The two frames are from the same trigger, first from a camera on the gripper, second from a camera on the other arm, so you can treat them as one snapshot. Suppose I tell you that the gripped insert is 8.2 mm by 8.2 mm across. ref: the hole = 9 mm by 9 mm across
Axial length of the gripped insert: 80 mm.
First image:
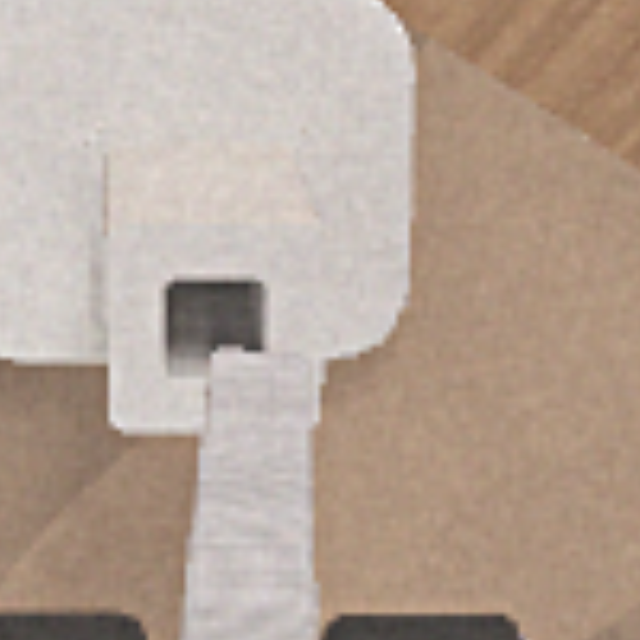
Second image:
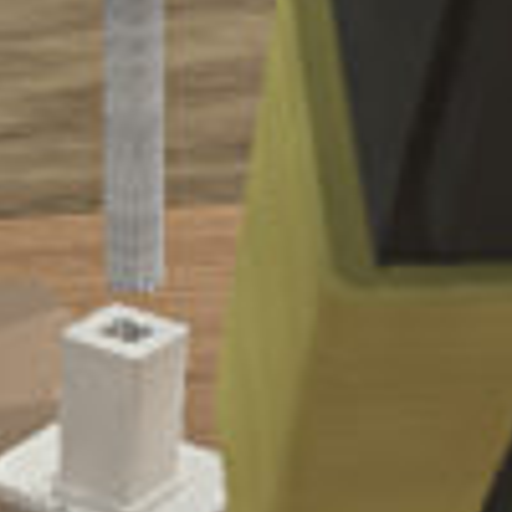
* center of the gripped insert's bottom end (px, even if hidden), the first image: x=258, y=396
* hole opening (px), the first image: x=215, y=329
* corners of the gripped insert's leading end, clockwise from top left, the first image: x=215, y=353, x=304, y=356, x=300, y=440, x=213, y=436
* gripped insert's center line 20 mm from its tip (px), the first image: x=254, y=484
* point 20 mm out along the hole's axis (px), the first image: x=226, y=404
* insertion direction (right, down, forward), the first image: [0.07, -0.47, 0.88]
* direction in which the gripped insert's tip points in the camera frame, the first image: [0.14, -0.46, 0.87]
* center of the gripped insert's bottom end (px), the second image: x=134, y=286
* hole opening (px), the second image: x=125, y=330
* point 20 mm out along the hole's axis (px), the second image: x=131, y=235
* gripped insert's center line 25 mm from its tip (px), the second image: x=134, y=159
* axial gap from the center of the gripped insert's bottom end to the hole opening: 11.0 mm
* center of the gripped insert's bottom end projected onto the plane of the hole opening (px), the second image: x=131, y=339
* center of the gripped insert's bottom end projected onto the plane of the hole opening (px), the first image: x=250, y=355

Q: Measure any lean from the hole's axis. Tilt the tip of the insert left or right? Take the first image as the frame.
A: Left

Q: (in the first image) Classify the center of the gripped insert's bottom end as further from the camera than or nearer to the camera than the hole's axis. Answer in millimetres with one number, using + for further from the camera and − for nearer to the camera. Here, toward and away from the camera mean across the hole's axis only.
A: 2.9

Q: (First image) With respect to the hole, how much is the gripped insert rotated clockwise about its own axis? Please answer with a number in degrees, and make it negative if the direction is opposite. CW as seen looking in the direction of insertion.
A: 1

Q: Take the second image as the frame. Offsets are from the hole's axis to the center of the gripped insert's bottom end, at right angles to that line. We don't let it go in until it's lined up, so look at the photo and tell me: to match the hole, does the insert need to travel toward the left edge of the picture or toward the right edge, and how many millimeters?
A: Toward the left edge, 1.3 mm

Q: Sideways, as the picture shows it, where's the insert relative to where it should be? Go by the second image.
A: Too far right
